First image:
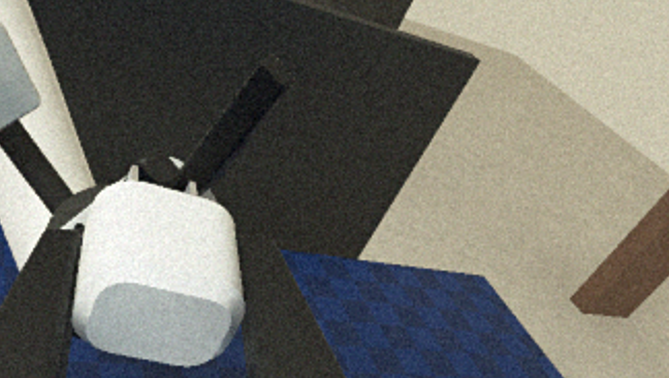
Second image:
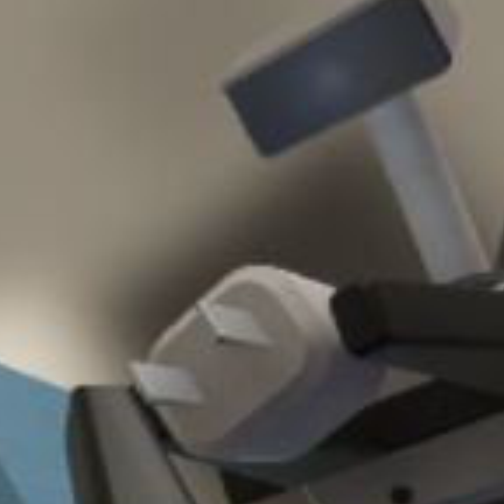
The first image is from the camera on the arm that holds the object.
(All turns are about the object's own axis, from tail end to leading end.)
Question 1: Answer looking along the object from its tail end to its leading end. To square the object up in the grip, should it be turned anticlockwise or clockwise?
Anticlockwise

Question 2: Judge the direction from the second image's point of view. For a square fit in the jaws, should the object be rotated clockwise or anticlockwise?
Clockwise

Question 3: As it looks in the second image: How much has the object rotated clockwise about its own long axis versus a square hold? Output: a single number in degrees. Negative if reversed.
-16.6

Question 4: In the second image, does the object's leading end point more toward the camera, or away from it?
Toward
